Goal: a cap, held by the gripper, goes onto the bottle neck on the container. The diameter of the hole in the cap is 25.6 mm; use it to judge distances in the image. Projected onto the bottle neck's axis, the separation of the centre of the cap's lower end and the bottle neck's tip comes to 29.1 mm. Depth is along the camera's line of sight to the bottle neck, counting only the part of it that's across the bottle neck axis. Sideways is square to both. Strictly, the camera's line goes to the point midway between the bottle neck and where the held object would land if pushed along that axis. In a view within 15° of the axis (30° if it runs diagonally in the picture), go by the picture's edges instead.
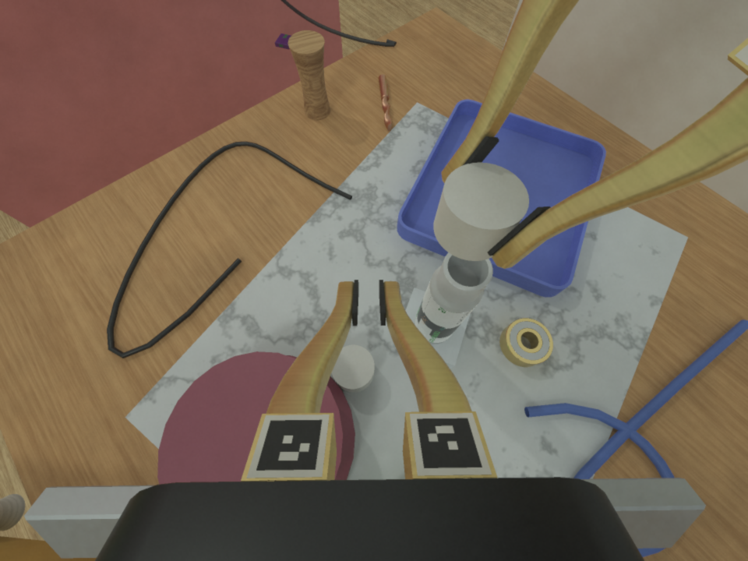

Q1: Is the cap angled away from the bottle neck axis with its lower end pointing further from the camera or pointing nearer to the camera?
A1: nearer

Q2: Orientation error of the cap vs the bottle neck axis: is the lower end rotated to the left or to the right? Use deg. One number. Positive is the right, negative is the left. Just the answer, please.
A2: 1

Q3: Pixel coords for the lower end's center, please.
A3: (470,229)

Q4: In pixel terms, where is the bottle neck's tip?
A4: (468,267)

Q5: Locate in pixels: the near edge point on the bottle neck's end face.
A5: (457,286)

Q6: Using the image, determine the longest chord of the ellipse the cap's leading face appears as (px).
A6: 75 px

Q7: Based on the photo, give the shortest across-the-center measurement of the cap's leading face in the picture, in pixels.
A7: 59 px

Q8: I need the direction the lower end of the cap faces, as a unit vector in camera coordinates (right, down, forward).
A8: [-0.01, 0.44, 0.90]

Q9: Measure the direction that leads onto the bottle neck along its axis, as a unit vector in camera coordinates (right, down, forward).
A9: [-0.01, 0.40, 0.92]

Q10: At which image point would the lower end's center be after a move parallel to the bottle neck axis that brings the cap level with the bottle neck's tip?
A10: (453,261)

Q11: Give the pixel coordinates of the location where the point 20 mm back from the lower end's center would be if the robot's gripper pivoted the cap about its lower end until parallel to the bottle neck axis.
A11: (485,198)
